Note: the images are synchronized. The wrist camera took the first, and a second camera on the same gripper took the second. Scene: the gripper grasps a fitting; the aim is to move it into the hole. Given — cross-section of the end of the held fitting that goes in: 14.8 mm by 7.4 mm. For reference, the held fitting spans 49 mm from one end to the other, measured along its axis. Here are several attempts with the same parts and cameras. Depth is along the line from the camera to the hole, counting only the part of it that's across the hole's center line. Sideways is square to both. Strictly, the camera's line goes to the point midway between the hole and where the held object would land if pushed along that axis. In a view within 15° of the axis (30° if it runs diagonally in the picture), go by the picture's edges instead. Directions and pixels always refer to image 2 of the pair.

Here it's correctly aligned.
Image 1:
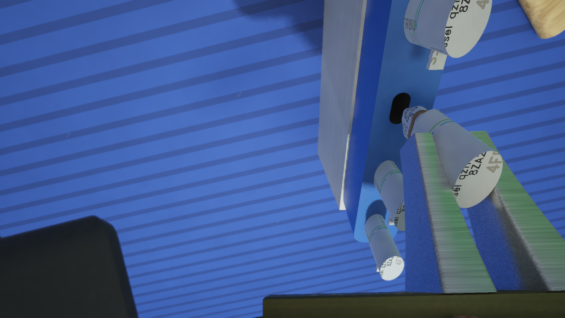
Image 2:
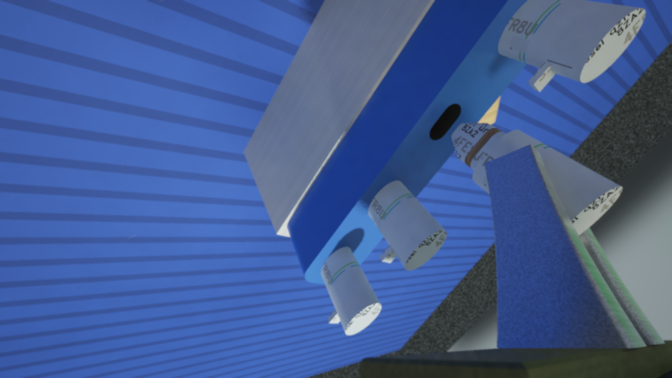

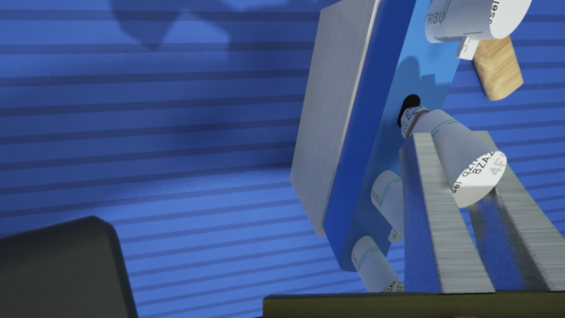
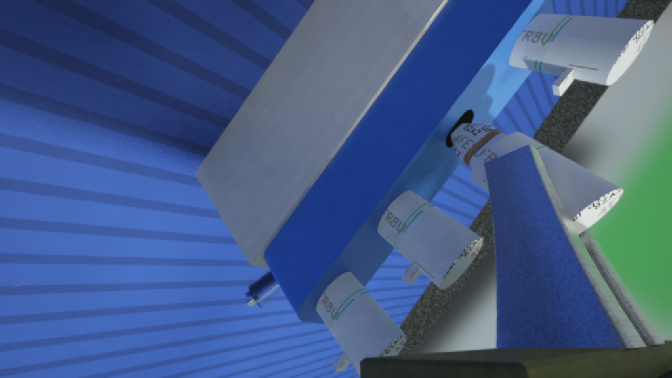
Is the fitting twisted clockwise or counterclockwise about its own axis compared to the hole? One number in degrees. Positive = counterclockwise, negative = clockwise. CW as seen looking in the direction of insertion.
-2

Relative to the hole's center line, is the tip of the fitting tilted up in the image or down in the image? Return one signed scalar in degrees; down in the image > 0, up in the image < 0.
-9

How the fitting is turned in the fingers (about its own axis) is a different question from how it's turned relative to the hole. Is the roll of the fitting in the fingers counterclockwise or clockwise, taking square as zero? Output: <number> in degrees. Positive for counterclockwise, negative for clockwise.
-13

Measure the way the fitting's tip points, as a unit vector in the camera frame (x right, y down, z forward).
[-0.36, -0.58, 0.74]

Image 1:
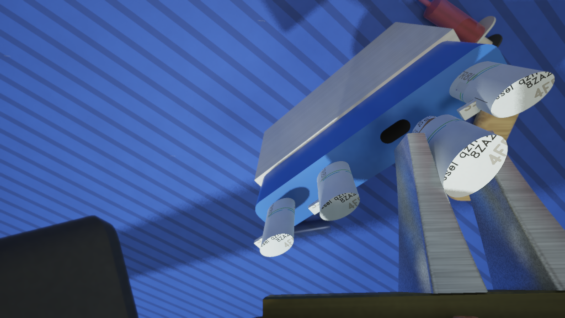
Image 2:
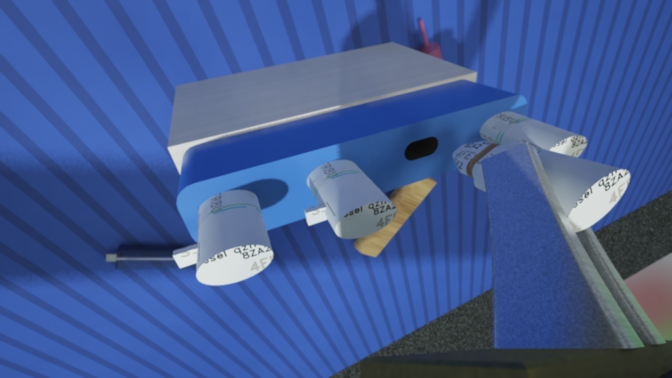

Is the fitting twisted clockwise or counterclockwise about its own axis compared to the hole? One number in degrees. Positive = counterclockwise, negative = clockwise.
+24

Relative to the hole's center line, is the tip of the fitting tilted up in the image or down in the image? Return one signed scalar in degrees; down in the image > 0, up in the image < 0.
+7

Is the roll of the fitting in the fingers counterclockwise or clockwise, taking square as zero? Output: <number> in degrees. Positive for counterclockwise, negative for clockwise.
-27

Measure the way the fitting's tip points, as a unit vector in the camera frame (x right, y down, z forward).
[-0.32, -0.34, 0.88]

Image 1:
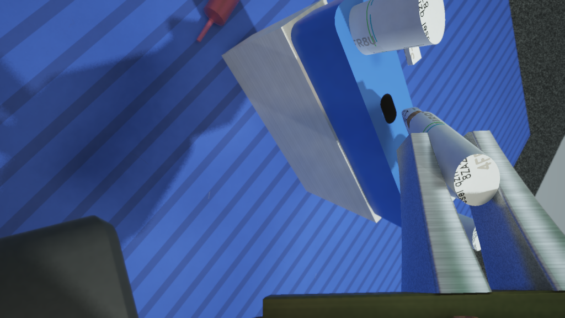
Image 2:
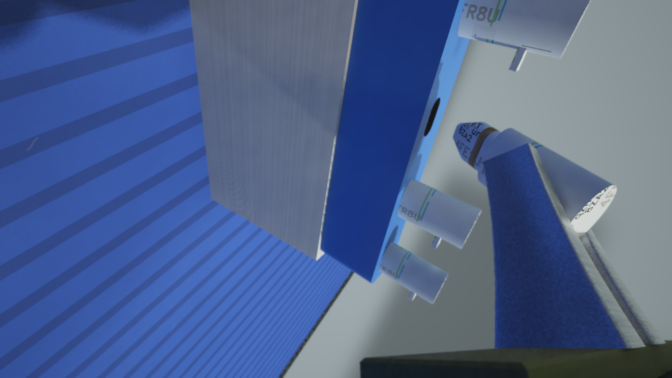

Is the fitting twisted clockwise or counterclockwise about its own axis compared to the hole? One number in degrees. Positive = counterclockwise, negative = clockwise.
+2

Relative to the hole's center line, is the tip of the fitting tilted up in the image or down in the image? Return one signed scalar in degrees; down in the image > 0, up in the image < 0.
-11

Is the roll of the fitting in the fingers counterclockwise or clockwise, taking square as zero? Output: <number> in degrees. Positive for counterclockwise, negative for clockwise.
+29

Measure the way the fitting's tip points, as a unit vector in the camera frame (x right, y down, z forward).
[-0.36, -0.58, 0.74]

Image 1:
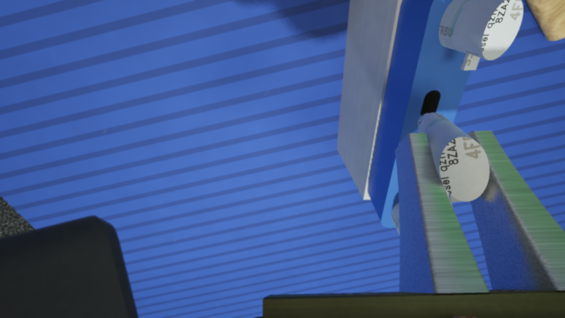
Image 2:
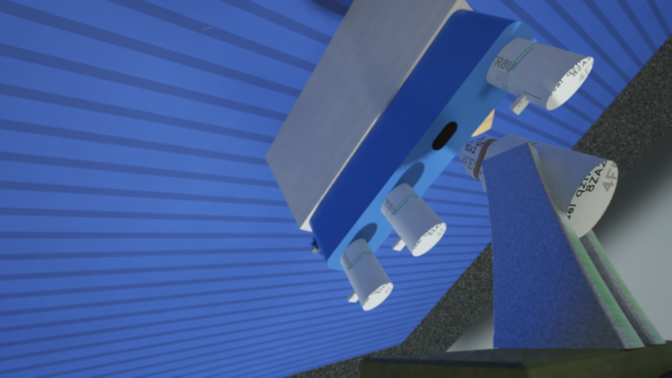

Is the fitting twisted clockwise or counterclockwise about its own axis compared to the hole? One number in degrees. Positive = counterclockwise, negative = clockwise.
+19

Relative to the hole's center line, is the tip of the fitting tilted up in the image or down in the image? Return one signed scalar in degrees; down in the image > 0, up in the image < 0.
+9

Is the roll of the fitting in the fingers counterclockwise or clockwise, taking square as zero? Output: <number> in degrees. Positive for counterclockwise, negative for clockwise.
+18

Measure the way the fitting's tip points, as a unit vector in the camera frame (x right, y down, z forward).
[-0.22, -0.35, 0.91]
